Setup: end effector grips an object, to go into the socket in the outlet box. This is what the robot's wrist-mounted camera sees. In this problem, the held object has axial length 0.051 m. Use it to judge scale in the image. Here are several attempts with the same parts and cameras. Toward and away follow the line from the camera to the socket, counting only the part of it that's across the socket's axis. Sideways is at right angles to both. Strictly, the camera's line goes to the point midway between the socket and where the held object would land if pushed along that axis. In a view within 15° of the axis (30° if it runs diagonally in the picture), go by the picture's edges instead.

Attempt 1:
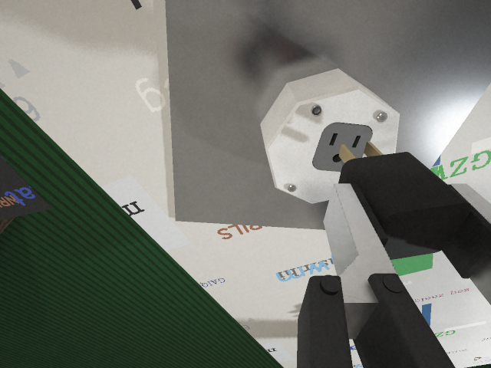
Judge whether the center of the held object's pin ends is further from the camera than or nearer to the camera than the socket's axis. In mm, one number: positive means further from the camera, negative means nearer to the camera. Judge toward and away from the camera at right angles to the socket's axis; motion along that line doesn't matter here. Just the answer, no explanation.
-1.8
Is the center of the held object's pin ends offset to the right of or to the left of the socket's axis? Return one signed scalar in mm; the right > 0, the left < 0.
1.9
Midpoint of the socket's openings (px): (341, 149)
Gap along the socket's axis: 12.2 mm

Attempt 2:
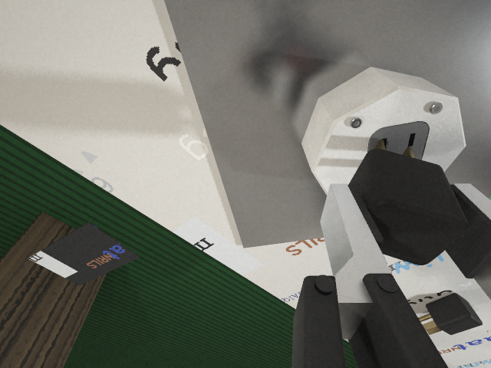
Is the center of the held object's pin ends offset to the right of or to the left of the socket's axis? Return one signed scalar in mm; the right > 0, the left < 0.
-4.7
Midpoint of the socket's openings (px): (395, 151)
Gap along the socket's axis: 1.8 mm

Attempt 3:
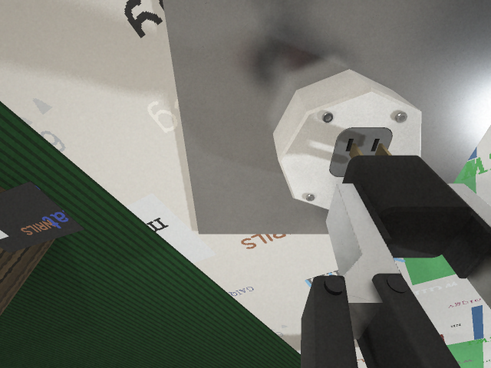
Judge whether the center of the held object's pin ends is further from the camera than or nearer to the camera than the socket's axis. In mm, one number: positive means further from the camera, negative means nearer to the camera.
0.0
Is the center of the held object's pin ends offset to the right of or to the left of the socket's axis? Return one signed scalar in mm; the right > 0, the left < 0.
0.0
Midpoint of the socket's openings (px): (359, 153)
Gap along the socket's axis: 3.6 mm

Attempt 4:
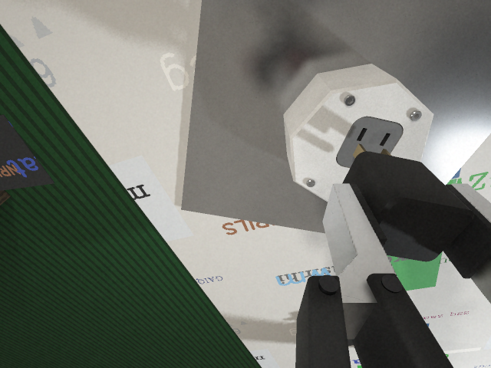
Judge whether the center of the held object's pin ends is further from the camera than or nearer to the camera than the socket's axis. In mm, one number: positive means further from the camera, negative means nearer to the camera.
0.3
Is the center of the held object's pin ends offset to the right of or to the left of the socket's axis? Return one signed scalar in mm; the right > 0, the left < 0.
-5.6
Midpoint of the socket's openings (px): (368, 145)
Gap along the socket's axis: 8.1 mm

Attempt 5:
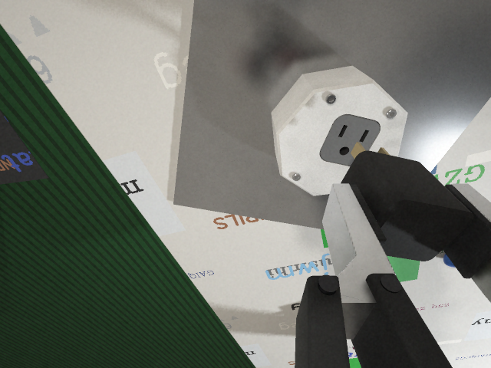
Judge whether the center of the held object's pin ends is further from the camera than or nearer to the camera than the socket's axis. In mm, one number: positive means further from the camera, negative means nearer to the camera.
-0.1
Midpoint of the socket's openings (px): (349, 141)
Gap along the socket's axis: 18.3 mm

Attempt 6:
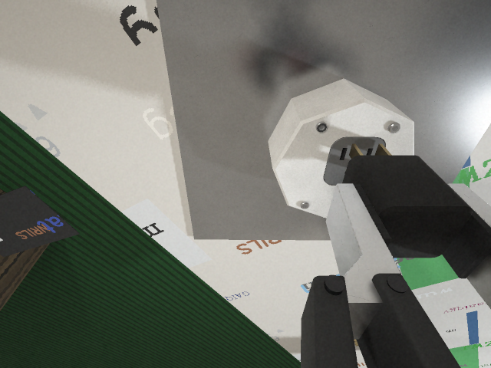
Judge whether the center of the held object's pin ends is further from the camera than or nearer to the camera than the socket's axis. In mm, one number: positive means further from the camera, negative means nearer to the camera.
-1.1
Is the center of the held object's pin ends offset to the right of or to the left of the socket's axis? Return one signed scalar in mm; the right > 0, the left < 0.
4.6
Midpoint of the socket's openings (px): (353, 162)
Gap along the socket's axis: 1.3 mm

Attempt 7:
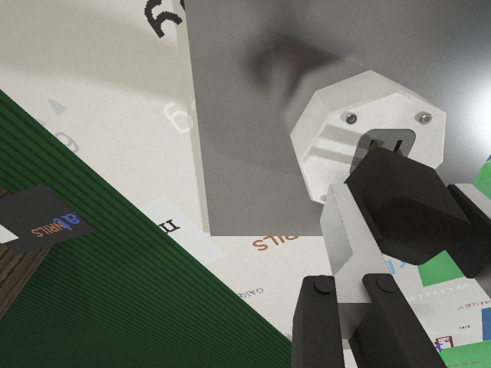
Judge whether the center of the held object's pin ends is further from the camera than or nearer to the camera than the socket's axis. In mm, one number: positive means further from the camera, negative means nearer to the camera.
-2.0
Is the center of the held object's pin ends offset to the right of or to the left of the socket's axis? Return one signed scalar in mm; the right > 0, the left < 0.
-1.9
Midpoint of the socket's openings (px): (381, 155)
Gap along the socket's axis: 2.1 mm

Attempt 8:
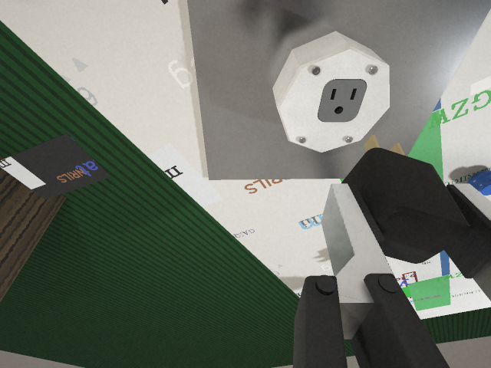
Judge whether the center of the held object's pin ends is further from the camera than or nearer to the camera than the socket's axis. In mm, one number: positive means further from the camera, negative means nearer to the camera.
-1.4
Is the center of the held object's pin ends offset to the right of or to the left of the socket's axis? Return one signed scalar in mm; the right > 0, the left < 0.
1.0
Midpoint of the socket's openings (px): (341, 101)
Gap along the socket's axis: 55.1 mm
